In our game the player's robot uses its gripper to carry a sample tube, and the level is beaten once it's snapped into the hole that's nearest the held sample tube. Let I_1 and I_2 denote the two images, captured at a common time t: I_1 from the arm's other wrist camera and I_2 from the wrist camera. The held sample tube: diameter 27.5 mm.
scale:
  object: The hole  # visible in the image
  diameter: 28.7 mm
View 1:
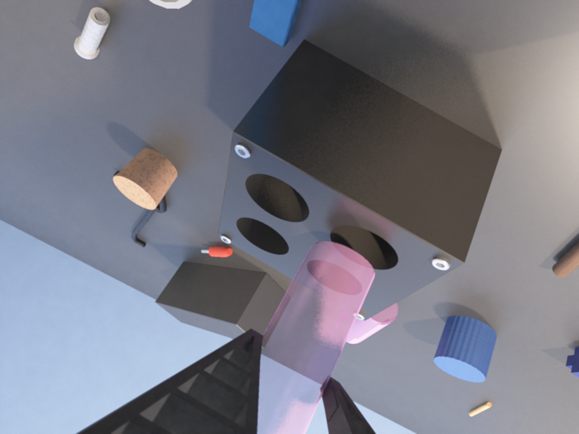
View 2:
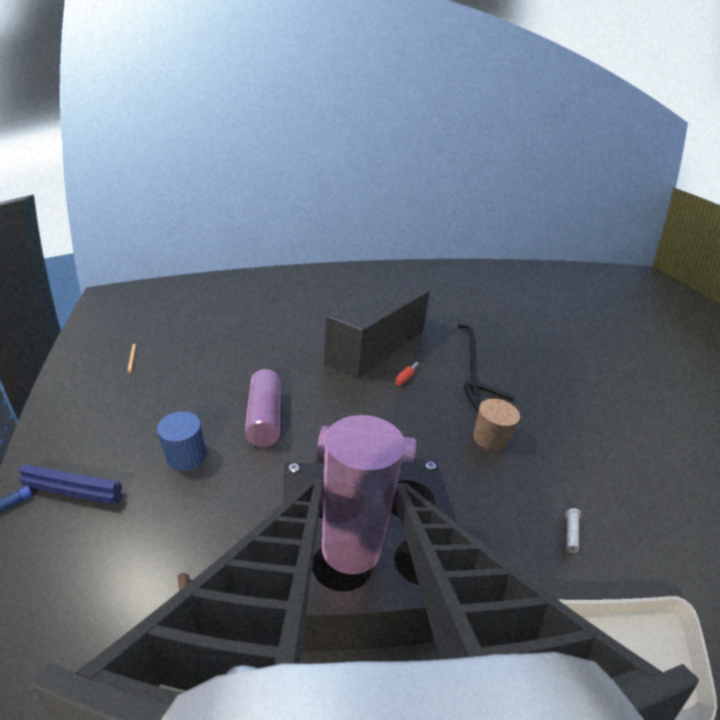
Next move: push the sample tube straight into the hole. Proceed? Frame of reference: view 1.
No. Move the sample tube 5.0 mm to the right and 4.0 mm toward the viewer. Then guide it straight in.
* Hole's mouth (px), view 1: [363, 248]
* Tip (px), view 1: [343, 260]
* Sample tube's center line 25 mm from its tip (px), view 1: [316, 314]
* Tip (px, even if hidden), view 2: [351, 549]
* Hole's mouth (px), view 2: [342, 565]
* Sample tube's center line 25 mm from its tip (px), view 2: [355, 519]
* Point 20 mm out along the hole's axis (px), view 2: [344, 543]
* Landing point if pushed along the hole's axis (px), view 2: [350, 556]
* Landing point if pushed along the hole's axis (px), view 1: [349, 247]

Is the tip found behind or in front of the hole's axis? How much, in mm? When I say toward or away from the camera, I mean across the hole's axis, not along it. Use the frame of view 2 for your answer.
5.4 mm behind

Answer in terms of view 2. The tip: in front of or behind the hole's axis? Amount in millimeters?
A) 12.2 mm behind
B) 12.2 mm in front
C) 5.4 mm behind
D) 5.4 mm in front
C
